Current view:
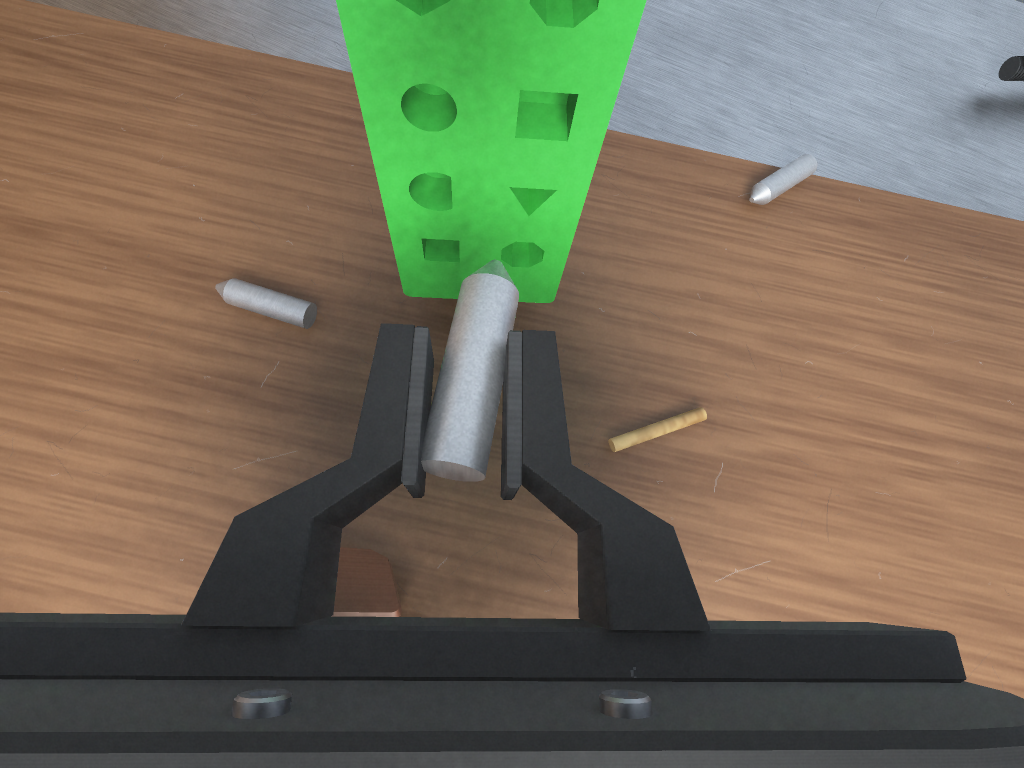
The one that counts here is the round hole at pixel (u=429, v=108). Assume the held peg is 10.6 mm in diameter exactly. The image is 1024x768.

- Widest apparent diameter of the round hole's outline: 57 px
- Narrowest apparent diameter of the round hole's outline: 46 px
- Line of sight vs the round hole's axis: 41.2 degrees
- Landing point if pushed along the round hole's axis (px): (500, 116)
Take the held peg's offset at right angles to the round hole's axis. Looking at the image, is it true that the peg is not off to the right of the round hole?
No
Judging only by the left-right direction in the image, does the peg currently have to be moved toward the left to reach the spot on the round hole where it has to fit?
Yes
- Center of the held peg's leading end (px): (496, 263)
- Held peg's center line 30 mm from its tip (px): (463, 412)
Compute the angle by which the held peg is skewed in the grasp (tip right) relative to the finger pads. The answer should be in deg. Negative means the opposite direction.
8.9
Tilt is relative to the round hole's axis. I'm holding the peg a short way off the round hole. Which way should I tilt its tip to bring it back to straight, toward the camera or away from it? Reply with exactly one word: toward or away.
toward
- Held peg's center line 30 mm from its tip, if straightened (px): (492, 418)
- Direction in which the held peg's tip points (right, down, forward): [0.16, -0.89, 0.42]
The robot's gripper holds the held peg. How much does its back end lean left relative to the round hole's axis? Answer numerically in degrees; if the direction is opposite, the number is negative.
9.1
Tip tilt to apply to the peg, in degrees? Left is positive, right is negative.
+9.1°
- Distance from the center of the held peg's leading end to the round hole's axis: 15 mm
